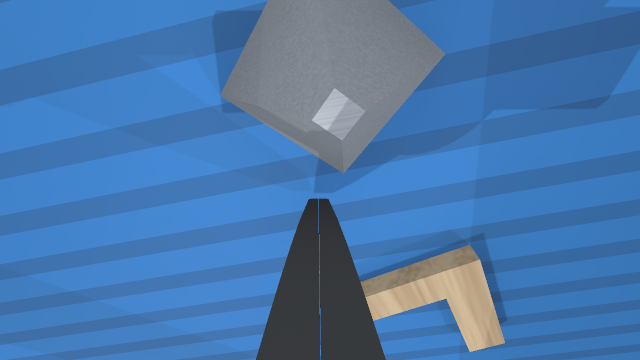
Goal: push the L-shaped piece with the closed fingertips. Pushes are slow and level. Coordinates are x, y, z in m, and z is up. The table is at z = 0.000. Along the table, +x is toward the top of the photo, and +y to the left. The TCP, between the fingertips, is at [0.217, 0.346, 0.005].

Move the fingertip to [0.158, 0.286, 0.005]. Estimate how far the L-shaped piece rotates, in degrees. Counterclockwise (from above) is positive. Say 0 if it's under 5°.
0

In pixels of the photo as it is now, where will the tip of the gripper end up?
[430, 289]

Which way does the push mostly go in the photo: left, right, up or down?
right

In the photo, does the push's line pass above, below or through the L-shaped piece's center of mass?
Through it

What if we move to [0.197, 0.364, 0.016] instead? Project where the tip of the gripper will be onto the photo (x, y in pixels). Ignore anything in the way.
[278, 254]

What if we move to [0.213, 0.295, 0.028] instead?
[459, 244]
